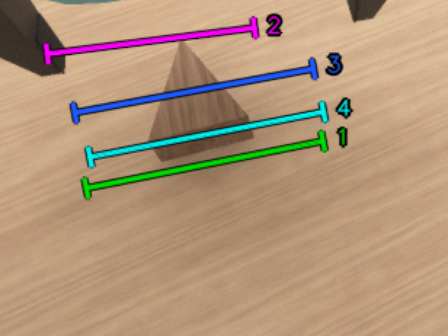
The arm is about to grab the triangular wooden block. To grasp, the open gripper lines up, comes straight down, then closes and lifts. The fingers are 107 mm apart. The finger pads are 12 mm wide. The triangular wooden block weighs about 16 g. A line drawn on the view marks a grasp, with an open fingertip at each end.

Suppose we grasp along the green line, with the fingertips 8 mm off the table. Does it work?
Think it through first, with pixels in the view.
Open fingertips: (86, 188) and (322, 141)
Way in: clear.
Between the pads: nothing. They close 3 mm to the side of it.
Answer: No
